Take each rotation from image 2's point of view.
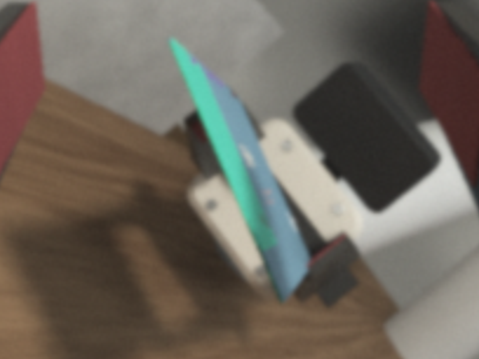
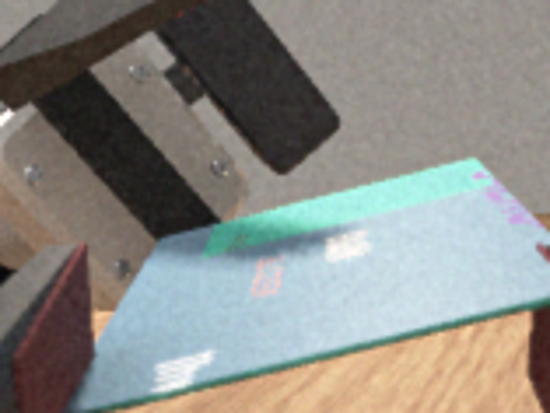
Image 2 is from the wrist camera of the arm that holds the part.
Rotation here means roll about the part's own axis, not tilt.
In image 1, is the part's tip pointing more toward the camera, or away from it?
toward
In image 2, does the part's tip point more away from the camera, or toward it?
away
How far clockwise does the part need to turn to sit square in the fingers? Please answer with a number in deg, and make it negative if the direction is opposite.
+14.5
